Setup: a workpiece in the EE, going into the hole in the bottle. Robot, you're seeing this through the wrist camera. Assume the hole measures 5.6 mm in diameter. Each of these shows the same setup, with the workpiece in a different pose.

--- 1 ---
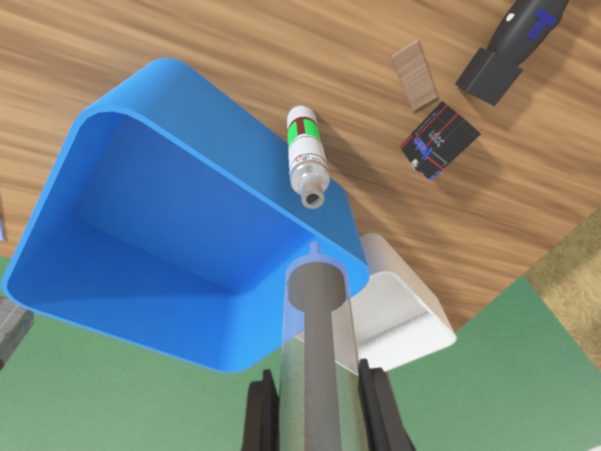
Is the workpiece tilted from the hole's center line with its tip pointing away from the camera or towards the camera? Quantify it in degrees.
0 degrees

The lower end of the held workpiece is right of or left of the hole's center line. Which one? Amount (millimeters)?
Left, 1.5 mm
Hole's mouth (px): (312, 199)
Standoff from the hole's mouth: 25.7 mm

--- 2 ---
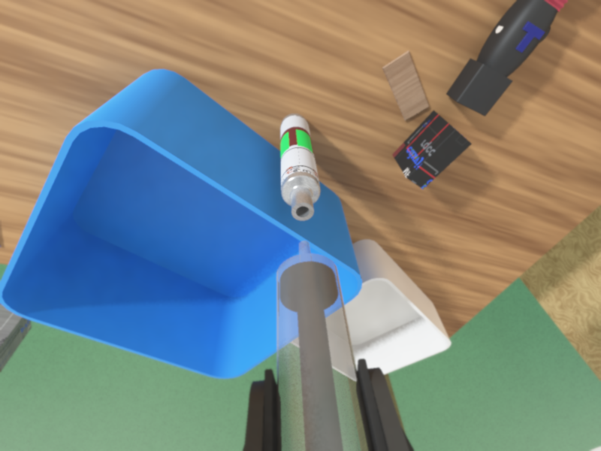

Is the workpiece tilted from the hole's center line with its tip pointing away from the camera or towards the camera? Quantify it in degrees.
Towards, 2 degrees

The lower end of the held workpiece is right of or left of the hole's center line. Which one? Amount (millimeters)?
Left, 0.6 mm
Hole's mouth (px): (302, 211)
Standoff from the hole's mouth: 24.2 mm

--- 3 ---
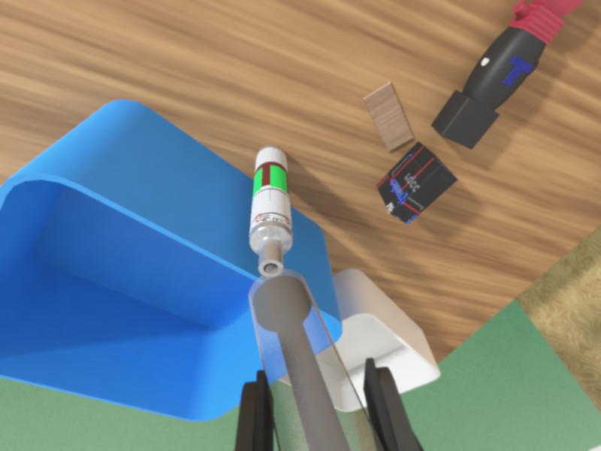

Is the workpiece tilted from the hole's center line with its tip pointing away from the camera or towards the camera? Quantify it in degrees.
Away, 11 degrees

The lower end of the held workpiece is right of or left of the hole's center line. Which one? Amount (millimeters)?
Left, 0.2 mm
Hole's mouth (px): (271, 268)
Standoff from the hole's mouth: 3.0 mm

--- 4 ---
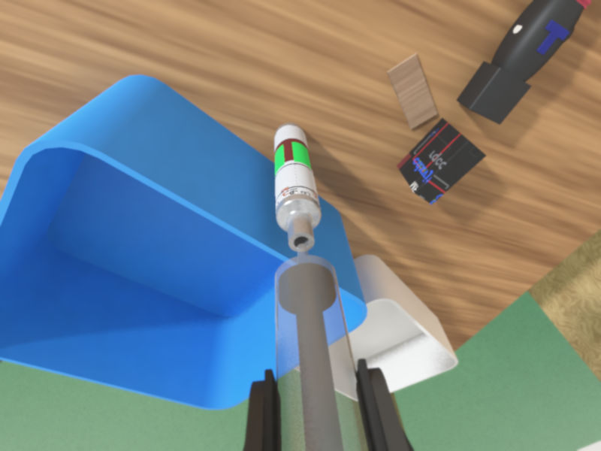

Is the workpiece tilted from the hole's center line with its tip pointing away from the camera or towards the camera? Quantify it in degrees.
0 degrees

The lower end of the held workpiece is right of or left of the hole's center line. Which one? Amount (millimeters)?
0.0 mm
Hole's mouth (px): (301, 242)
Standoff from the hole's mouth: 2.4 mm

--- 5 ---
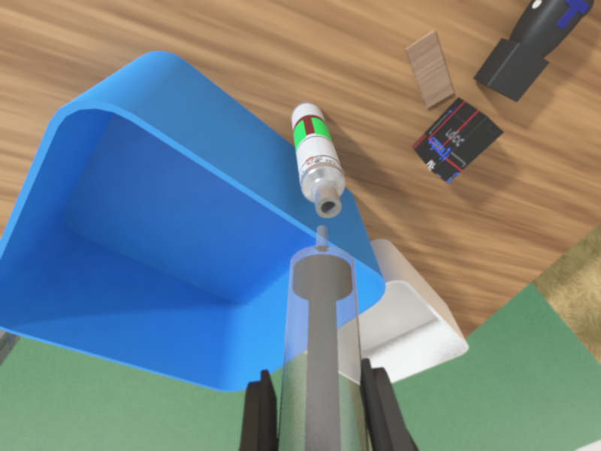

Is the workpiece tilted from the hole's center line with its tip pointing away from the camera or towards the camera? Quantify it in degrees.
Towards, 10 degrees

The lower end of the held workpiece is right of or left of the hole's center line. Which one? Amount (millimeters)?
Left, 3.7 mm
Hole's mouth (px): (328, 207)
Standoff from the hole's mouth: 11.4 mm

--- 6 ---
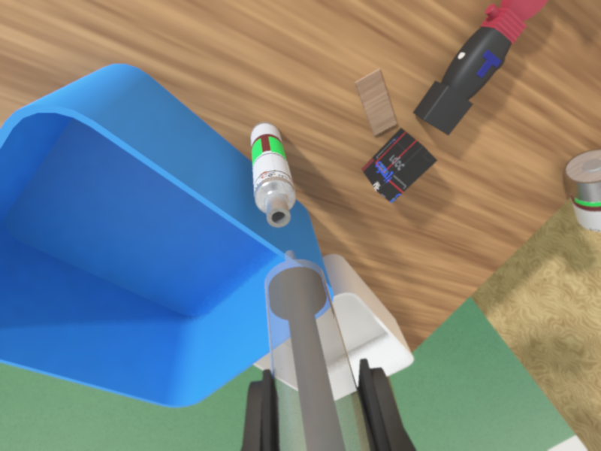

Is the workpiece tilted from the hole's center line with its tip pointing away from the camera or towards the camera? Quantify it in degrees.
0 degrees

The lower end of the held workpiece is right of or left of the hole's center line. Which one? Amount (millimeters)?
Right, 1.7 mm
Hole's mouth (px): (278, 217)
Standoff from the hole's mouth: 17.6 mm

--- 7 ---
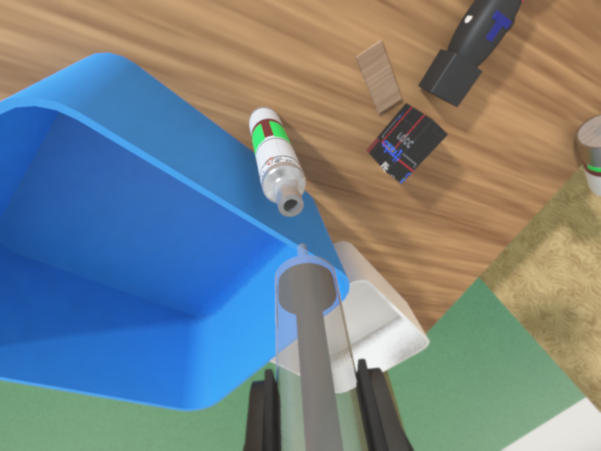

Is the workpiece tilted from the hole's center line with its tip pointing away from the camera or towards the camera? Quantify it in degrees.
0 degrees
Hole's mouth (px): (291, 206)
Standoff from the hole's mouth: 12.0 mm

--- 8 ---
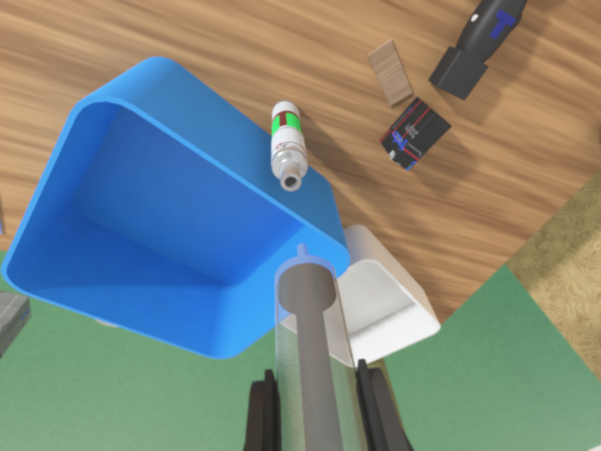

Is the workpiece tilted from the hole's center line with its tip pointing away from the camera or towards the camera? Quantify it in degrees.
Towards, 1 degree

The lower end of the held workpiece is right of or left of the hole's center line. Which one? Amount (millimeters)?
Right, 2.1 mm
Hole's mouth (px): (290, 182)
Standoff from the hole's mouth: 40.7 mm
